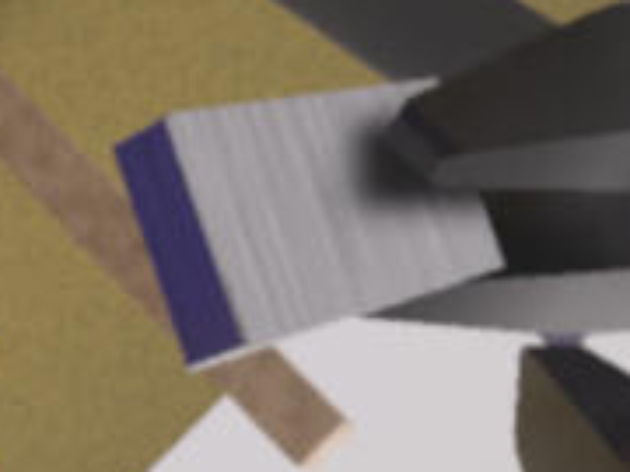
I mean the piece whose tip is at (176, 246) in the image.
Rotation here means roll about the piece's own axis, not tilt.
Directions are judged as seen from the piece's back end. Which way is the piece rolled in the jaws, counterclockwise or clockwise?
counterclockwise
